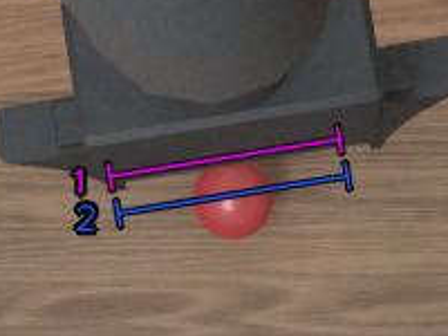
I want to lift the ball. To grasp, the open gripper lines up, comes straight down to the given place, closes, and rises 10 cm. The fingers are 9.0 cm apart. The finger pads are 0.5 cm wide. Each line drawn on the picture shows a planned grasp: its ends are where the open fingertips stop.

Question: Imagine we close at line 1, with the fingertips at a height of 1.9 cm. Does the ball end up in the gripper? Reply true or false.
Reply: false
